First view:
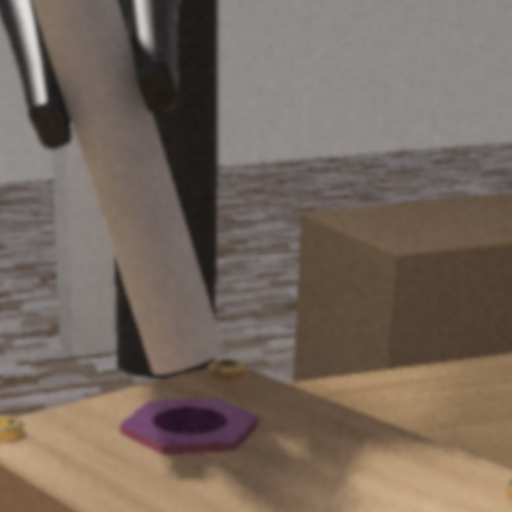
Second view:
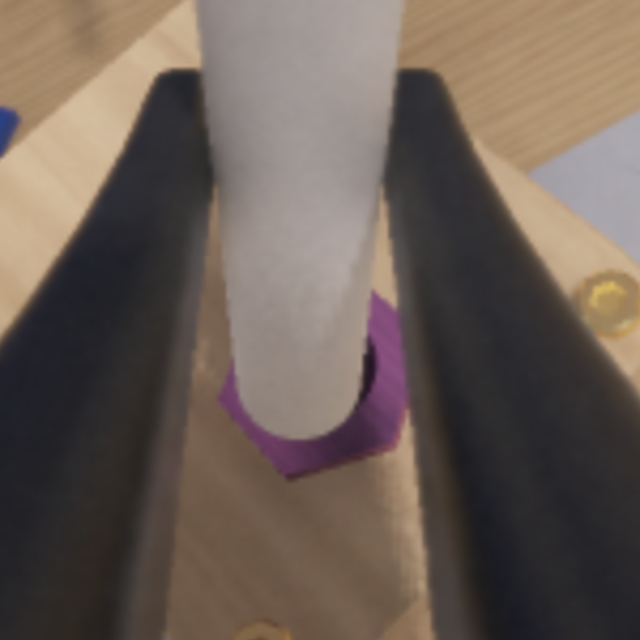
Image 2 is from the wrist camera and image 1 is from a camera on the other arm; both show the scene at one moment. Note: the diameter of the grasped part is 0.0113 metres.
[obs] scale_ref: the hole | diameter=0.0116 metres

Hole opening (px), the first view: [189, 420]
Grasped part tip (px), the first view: [188, 360]
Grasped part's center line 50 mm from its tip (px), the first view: [82, 23]
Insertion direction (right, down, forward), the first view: [0.03, 0.90, 0.44]
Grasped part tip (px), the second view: [298, 376]
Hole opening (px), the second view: [319, 368]
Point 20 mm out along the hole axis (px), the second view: [251, 274]
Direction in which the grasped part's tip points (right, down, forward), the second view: [0.00, 0.56, 0.83]
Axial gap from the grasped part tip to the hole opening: 8.1 mm
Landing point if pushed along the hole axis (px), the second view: [324, 411]
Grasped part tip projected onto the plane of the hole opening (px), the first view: [187, 410]
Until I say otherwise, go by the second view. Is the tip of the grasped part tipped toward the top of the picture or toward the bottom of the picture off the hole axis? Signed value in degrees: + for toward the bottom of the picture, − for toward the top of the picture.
-5
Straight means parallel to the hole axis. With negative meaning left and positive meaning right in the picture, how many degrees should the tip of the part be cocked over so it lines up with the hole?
18°
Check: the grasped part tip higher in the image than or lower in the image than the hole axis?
Lower
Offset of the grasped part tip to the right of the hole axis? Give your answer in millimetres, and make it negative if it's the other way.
0.4
